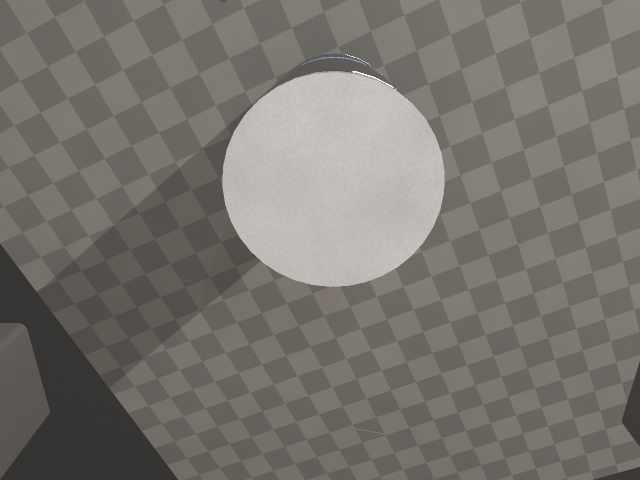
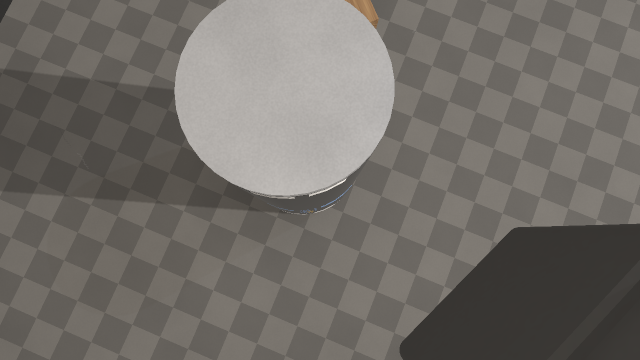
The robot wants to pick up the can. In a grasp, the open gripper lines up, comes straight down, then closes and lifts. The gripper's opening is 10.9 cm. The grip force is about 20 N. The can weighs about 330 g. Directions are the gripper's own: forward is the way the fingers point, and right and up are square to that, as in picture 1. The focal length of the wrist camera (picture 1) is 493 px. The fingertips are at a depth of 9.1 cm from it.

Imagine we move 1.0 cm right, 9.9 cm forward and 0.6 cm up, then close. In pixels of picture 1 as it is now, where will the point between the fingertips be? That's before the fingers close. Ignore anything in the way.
(359, 186)

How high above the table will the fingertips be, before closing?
9.0 cm

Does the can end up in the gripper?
Yes.
